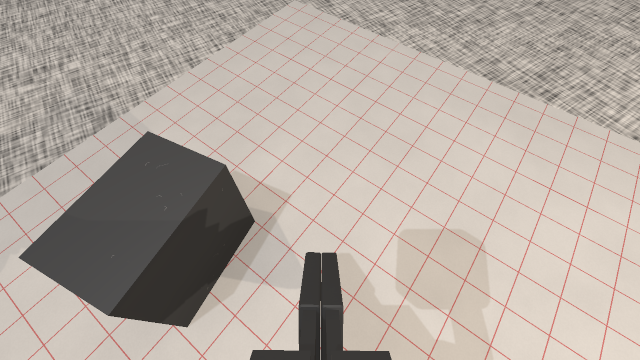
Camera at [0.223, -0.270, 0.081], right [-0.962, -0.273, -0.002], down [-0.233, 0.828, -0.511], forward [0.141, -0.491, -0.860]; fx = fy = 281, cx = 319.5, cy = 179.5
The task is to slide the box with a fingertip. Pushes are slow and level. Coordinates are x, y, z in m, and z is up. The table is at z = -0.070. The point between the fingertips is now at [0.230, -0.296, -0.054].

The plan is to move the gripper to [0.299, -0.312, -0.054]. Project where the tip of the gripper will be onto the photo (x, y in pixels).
[203, 211]

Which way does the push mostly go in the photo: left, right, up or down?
left

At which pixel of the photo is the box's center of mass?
[168, 234]

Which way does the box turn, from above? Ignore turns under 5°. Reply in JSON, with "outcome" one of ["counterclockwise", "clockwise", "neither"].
{"outcome": "counterclockwise"}

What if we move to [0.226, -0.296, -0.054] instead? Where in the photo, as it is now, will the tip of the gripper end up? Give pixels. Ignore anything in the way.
[328, 281]
